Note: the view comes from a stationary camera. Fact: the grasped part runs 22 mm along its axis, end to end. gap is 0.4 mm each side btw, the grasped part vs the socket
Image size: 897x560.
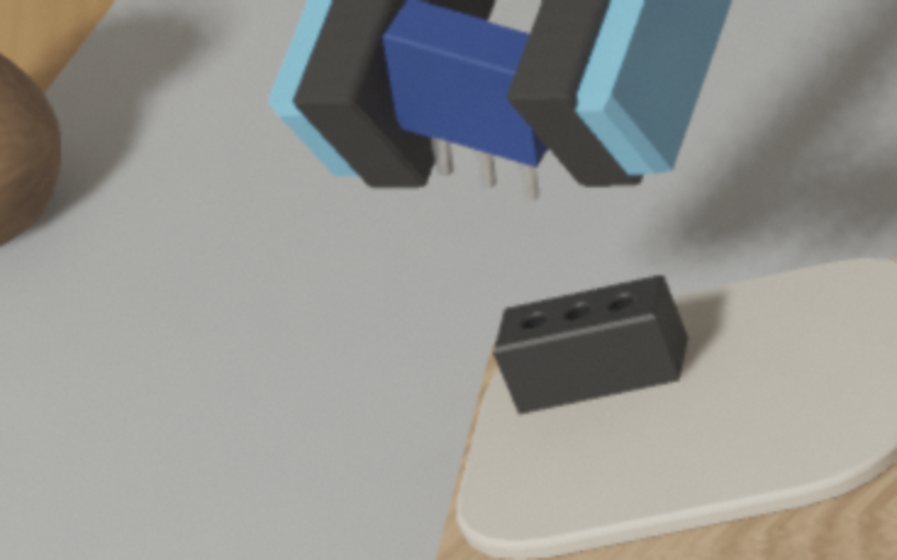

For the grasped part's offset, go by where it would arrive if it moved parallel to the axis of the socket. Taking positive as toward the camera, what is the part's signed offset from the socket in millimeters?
-1.5 mm
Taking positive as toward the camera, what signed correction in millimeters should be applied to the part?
+1.5 mm
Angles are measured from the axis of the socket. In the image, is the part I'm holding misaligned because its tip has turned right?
No
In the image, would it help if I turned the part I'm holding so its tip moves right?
Yes
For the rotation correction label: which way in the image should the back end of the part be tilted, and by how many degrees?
Left, 10°
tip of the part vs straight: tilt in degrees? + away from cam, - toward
+20°
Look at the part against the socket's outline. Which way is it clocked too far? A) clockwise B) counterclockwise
A
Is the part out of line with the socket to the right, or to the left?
left
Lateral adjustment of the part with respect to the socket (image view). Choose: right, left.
Right
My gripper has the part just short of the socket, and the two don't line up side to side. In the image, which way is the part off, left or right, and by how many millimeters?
Left, 3.7 mm
